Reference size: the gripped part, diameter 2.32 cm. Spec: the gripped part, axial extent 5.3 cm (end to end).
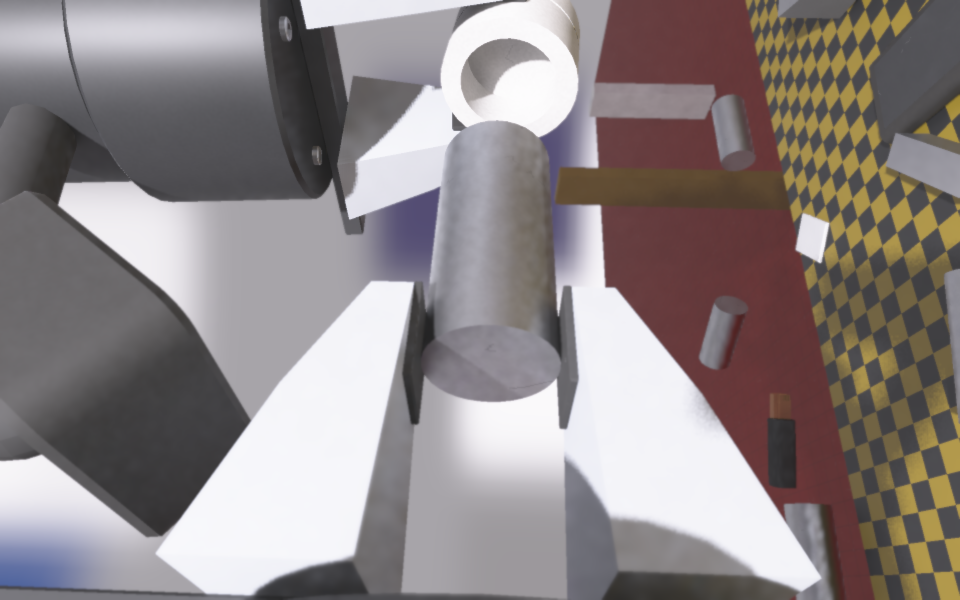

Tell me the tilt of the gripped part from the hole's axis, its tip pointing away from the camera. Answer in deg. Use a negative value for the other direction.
1

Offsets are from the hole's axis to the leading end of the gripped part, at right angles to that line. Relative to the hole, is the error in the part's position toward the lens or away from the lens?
Away from the lens

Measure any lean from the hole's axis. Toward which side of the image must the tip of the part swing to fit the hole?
Right

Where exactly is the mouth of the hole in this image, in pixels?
(508, 85)

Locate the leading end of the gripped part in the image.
(496, 165)

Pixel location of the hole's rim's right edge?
(556, 93)

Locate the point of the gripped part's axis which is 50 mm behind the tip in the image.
(490, 353)

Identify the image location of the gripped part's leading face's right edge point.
(547, 171)

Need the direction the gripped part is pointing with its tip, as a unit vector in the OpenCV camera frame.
[0.03, -0.77, 0.63]

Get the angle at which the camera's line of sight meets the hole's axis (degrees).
32°

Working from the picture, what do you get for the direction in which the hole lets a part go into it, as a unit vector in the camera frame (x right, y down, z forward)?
[0.12, -0.77, 0.63]

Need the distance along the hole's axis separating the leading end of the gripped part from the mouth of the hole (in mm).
28 mm

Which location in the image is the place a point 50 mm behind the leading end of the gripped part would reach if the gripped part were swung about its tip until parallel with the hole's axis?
(464, 352)

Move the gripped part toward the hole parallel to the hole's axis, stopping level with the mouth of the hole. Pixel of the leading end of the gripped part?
(508, 93)
